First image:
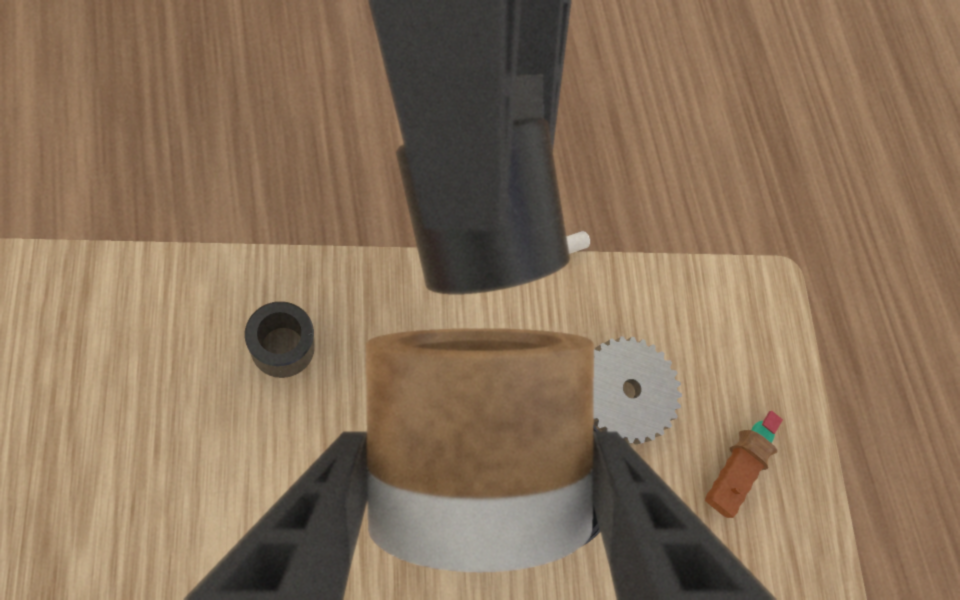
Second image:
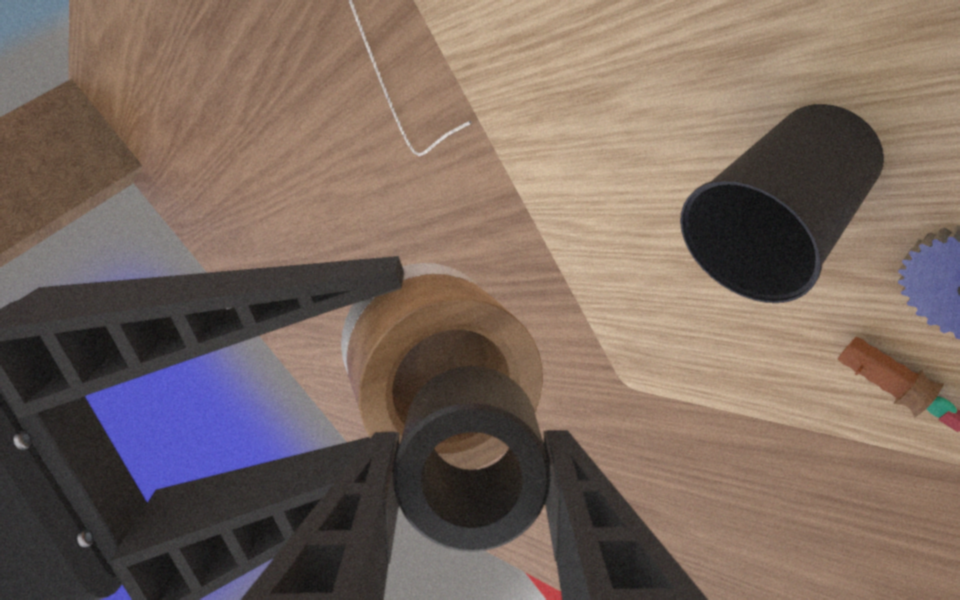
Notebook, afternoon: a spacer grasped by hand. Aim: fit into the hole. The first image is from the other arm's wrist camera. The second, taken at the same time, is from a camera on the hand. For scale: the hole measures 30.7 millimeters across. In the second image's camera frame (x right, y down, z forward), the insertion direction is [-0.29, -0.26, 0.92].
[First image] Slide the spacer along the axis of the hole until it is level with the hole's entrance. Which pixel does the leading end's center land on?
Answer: (497, 340)
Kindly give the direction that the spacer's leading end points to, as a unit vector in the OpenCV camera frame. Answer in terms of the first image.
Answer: [0.19, 0.94, 0.28]
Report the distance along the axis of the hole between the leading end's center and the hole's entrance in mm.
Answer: 14.8 mm
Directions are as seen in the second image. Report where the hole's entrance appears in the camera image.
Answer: (454, 390)
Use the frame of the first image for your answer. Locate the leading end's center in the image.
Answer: (497, 269)
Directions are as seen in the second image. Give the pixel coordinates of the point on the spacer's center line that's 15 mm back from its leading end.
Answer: (471, 454)
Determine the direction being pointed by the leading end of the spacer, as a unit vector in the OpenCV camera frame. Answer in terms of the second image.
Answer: [-0.01, -0.17, 0.99]
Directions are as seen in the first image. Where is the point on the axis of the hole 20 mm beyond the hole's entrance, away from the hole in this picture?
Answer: (480, 244)
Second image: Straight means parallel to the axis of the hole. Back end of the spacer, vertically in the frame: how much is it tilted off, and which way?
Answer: 6°, up
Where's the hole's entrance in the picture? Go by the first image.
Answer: (480, 339)
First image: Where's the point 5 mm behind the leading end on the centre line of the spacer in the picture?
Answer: (492, 246)
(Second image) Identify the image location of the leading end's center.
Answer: (471, 429)
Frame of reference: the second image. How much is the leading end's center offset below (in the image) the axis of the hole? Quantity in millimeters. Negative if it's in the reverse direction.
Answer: 3.7
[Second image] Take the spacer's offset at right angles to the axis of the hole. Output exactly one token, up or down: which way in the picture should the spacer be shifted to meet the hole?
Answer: up
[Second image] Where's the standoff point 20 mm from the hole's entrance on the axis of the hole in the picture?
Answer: (477, 424)
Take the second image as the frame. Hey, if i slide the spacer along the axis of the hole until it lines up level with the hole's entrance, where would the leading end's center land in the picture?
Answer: (455, 404)
